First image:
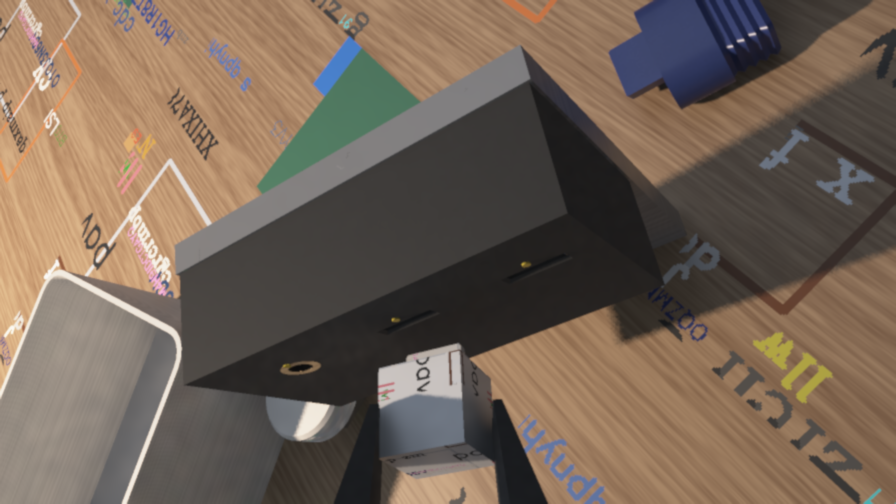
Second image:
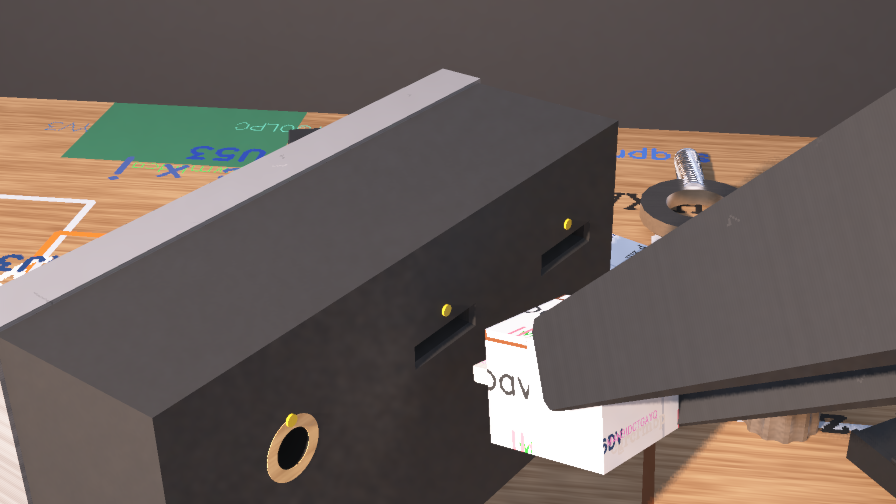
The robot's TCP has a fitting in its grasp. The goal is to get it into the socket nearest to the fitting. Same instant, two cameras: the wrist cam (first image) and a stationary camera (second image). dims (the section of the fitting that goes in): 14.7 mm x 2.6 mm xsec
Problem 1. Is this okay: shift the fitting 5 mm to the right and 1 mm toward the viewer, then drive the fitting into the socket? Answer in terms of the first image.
No. That move goes the wrong way. Swing the fitting's rear end 8° to the right and 8° away from the viewer, pivoting on its tip. Turn it 10° anticlockwise, as seen from its rear end. Shift the fitting 5 mm to the left and 1 mm toward the viewer. Then slide it straight in.

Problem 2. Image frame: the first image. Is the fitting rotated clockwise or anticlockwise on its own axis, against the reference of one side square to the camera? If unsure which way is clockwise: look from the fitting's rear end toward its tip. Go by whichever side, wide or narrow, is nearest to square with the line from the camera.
Anticlockwise

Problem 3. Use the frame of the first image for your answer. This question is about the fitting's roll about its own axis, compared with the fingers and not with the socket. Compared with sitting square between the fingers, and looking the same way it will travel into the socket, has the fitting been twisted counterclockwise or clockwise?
counterclockwise

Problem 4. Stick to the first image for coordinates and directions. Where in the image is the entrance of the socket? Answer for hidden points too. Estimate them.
(408, 322)

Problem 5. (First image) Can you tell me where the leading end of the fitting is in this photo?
(435, 351)

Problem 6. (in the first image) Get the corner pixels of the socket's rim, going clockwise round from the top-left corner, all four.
(381, 331), (428, 311), (435, 313), (388, 333)

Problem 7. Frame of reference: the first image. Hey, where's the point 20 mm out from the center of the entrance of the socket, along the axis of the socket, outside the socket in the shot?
(421, 400)

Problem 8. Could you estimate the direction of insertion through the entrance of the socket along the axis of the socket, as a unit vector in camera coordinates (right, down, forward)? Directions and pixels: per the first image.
[-0.19, -0.89, 0.42]

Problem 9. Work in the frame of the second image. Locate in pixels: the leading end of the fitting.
(500, 360)

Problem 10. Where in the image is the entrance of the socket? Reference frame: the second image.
(446, 335)

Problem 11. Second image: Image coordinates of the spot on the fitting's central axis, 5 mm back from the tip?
(524, 365)

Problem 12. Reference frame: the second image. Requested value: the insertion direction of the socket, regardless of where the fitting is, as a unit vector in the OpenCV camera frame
[-0.80, -0.29, 0.53]

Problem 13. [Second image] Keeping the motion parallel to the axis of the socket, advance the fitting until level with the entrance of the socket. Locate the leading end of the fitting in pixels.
(460, 344)

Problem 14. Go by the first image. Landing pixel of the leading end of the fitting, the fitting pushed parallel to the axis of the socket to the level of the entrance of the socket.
(429, 320)

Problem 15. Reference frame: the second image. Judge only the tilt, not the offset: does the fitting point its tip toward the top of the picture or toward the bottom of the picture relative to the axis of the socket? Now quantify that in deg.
Down, 7°

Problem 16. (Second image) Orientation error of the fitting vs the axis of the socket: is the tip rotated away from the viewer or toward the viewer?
Away
